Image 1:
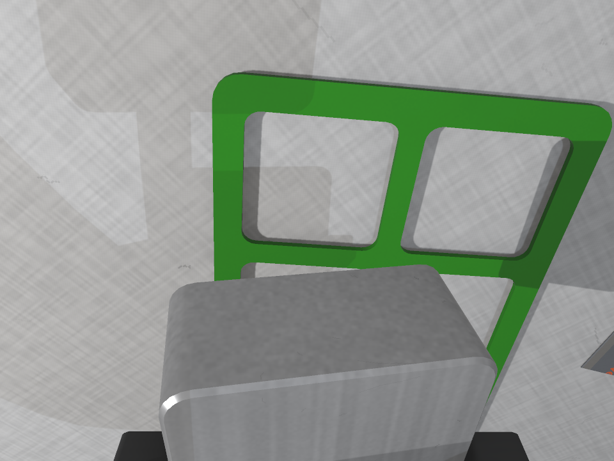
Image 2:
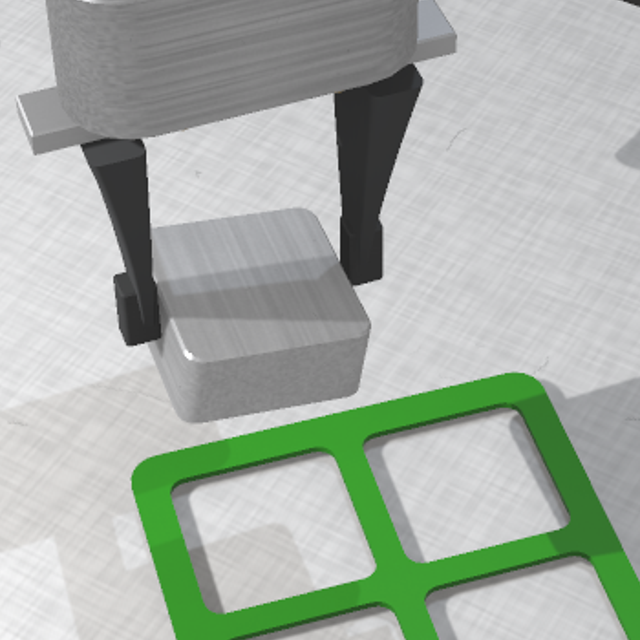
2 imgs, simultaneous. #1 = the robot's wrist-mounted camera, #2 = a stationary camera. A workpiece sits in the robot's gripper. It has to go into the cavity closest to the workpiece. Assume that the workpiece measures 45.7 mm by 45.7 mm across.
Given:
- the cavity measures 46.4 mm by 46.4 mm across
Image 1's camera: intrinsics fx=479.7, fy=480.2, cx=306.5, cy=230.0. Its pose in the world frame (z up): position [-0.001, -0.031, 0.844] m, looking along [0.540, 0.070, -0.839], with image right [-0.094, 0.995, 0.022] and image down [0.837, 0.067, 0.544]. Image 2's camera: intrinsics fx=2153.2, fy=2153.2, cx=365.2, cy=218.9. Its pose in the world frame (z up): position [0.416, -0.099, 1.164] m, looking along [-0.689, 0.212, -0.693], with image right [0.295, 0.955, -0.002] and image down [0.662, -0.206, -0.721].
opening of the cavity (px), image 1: (316, 187)
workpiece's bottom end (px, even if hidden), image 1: (306, 365)
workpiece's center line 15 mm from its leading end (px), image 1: (321, 437)
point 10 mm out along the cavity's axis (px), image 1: (317, 203)
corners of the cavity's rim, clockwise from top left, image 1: (244, 110), (402, 123), (375, 251), (241, 243)
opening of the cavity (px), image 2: (271, 527)
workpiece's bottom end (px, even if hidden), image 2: (243, 344)
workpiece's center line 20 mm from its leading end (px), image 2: (252, 284)
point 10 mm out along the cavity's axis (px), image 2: (270, 503)
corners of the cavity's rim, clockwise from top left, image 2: (166, 482), (330, 443), (381, 574), (208, 617)
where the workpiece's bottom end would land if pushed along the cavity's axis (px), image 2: (254, 531)
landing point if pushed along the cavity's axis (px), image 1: (301, 186)

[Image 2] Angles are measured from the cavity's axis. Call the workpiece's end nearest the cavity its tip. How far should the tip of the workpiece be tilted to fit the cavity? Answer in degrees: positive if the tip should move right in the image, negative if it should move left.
+8°

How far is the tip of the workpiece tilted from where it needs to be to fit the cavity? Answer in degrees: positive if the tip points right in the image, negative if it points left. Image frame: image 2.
-8°

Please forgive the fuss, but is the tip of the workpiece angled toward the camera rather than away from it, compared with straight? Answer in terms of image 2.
Yes

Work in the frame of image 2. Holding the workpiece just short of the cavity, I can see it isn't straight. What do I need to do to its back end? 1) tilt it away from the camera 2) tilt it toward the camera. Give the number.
2

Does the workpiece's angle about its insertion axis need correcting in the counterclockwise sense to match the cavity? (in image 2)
No.

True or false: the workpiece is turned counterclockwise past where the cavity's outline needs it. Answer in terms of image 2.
True
